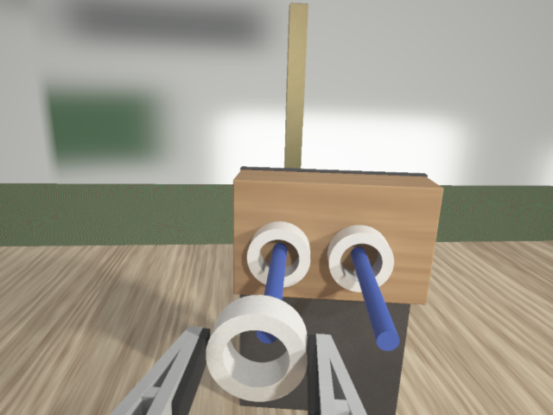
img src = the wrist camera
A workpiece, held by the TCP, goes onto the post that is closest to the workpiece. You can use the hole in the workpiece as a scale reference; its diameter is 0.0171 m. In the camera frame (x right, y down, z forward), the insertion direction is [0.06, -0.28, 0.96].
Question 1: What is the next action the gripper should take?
It's lined up and straight, so push it straight on.
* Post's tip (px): (267, 333)
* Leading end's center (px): (260, 336)
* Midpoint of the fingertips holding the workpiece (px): (258, 342)
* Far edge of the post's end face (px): (266, 343)
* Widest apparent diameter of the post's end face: 22 px
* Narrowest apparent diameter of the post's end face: 19 px
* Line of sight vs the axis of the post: 34°
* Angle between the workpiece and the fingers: 0°
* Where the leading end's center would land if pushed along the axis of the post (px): (260, 333)
